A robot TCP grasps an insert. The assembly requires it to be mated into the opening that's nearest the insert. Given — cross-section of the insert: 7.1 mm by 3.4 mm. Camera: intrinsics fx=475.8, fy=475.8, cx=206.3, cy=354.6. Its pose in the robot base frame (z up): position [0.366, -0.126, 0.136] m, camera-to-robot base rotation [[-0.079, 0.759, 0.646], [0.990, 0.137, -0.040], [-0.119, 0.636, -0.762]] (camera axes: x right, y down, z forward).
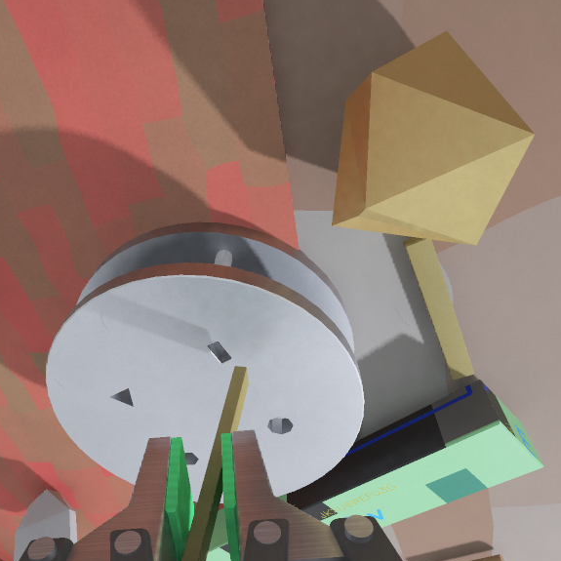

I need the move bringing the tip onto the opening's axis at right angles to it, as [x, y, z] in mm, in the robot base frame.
[-0.8, -6.9, 0.0]
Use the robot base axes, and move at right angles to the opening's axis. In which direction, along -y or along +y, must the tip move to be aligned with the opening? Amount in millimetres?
6.9 mm -y
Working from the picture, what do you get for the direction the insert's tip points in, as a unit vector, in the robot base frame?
[-0.16, 0.11, -0.98]
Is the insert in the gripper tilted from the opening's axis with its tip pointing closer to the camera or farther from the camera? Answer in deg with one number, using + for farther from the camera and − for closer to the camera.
-9
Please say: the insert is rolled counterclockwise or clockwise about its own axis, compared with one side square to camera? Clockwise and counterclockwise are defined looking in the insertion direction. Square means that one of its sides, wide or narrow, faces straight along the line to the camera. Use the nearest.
Counterclockwise
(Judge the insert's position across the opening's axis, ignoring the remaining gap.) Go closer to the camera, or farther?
Closer.
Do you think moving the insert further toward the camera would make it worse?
No
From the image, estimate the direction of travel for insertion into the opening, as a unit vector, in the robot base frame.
[0.00, 0.00, -1.00]
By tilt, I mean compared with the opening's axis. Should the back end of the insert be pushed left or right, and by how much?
Right, 7°
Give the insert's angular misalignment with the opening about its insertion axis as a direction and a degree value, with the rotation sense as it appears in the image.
clockwise 29 deg
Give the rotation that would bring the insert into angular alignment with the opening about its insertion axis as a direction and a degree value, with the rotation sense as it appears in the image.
anticlockwise 29 deg
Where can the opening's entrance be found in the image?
[219, 352]
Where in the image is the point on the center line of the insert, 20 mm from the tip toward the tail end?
[226, 435]
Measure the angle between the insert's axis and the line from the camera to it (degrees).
51
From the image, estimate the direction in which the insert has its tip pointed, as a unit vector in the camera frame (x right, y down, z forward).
[0.24, -0.73, 0.64]
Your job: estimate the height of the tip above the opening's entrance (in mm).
6.6
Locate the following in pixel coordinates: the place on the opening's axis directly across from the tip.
[217, 368]
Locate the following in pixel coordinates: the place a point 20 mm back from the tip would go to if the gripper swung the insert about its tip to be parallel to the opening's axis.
[236, 429]
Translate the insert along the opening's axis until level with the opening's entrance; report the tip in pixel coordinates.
[243, 358]
